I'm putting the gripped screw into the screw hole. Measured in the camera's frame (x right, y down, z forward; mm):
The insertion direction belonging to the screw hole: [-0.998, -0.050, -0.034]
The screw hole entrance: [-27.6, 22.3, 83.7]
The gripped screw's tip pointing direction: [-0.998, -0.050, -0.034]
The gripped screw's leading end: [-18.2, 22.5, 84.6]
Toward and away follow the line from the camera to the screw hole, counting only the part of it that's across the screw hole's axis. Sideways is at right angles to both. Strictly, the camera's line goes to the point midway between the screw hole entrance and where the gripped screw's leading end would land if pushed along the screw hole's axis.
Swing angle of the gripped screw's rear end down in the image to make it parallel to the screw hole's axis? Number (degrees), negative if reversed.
0
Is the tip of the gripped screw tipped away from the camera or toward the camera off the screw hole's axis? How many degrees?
0°
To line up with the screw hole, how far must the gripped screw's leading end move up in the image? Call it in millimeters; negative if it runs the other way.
0
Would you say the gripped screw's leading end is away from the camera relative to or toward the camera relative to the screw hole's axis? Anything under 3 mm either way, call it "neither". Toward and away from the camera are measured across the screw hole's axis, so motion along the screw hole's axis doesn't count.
neither
